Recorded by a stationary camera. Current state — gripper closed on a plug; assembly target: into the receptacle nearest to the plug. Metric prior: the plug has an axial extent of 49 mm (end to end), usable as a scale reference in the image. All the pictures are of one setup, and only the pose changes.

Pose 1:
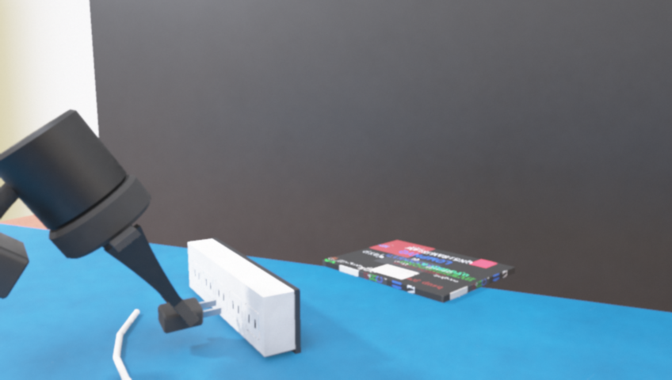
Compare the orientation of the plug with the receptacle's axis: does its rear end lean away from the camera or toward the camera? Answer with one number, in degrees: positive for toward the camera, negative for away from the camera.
-1
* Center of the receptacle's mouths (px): [235, 307]
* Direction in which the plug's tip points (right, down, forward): [0.85, -0.11, 0.51]
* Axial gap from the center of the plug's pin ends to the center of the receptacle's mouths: 13.6 mm

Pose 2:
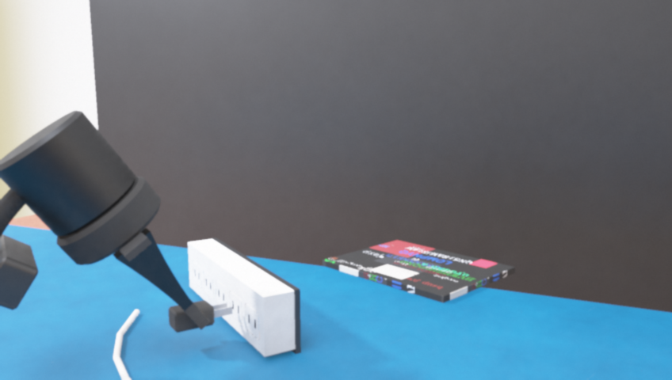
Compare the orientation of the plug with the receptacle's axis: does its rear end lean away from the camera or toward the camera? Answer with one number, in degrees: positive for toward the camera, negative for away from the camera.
0
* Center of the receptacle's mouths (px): [235, 307]
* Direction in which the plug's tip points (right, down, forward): [0.86, -0.08, 0.51]
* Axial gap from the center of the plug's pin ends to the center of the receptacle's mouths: 7.4 mm

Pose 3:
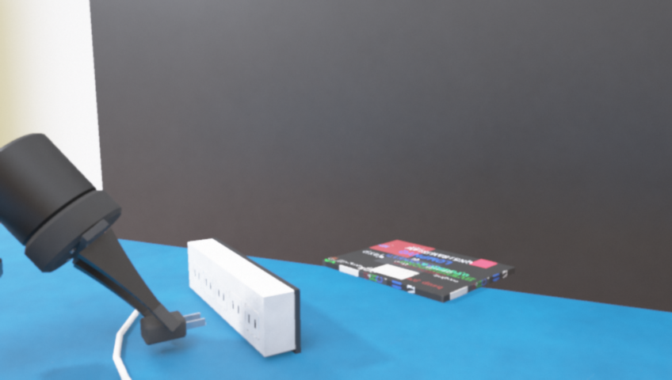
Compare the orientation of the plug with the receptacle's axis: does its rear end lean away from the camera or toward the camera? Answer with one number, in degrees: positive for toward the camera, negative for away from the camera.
0
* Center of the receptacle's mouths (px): [235, 307]
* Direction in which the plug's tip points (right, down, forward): [0.85, -0.09, 0.51]
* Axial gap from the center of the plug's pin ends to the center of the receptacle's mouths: 28.7 mm

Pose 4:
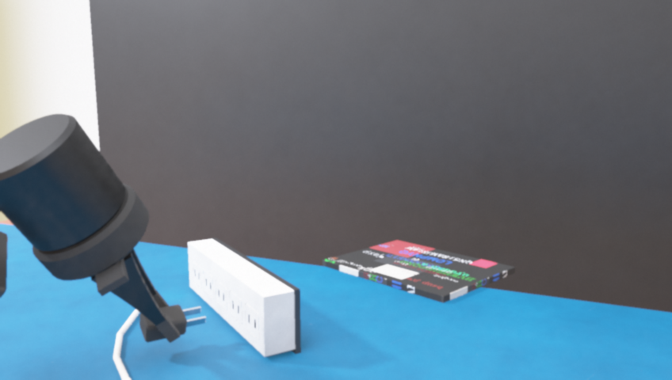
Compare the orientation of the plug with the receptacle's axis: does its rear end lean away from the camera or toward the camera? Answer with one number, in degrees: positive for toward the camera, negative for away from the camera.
1
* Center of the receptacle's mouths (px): [235, 307]
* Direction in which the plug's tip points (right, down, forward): [0.85, -0.09, 0.52]
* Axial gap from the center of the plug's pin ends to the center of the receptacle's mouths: 29.7 mm

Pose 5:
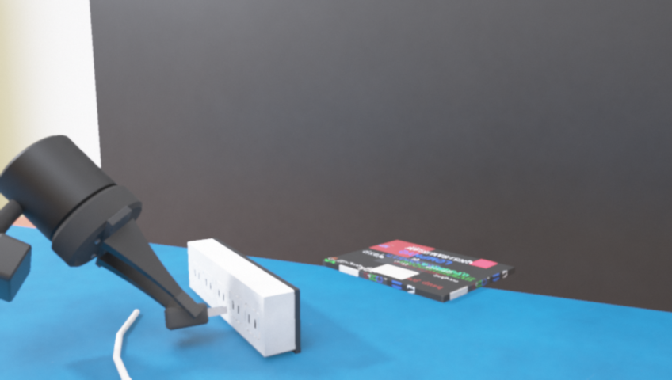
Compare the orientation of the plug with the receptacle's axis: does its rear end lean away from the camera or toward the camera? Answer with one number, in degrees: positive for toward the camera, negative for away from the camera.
-5
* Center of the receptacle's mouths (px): [235, 307]
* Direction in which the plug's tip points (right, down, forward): [0.90, -0.08, 0.43]
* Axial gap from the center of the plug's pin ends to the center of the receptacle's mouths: 9.3 mm

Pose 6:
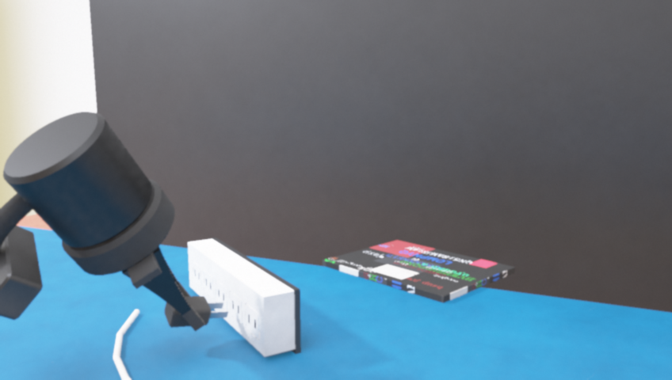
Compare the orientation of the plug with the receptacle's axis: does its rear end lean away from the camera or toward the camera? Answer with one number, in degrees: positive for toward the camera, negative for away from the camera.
5
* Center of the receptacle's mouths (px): [235, 307]
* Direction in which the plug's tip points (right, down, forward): [0.83, 0.07, 0.55]
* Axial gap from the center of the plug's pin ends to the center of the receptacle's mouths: 9.3 mm

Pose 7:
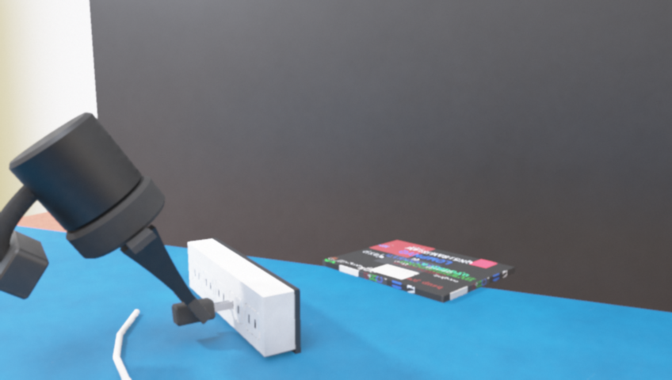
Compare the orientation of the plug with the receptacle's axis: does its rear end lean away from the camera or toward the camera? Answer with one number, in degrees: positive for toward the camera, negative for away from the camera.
-5
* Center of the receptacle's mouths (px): [235, 307]
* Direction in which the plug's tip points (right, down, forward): [0.89, -0.11, 0.44]
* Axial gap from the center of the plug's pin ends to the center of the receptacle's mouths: 1.0 mm

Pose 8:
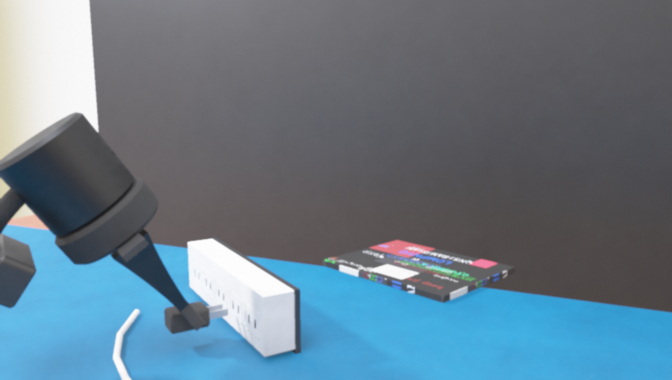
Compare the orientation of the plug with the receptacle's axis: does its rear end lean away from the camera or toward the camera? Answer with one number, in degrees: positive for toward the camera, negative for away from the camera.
0
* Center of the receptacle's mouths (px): [235, 307]
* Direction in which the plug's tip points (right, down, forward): [0.86, -0.08, 0.51]
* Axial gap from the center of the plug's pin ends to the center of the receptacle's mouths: 9.4 mm
